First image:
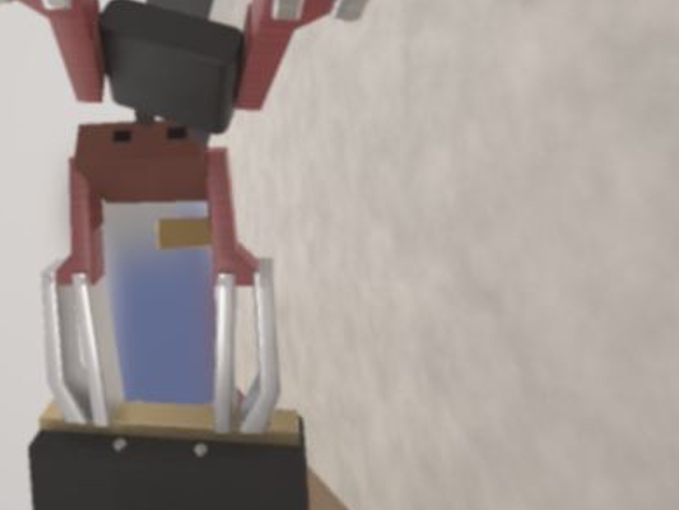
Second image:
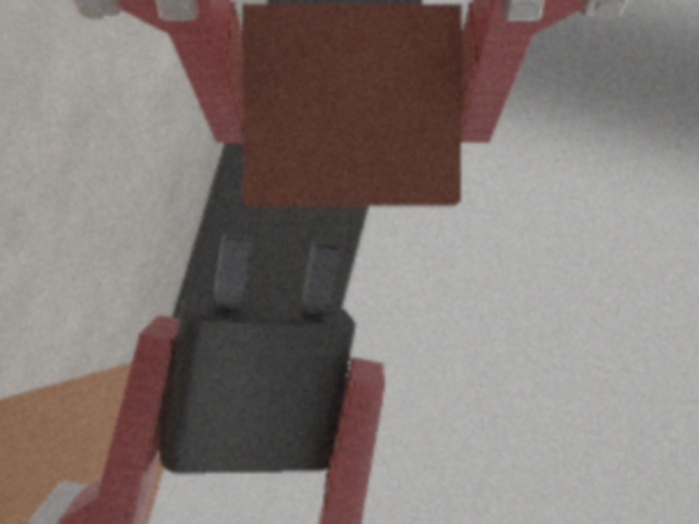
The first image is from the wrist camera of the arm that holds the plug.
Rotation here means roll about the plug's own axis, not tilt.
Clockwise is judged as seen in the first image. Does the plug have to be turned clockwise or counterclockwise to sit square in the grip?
counterclockwise
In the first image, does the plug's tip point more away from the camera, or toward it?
away
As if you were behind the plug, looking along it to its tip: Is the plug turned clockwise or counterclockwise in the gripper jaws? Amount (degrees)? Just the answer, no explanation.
clockwise, 18.5 degrees
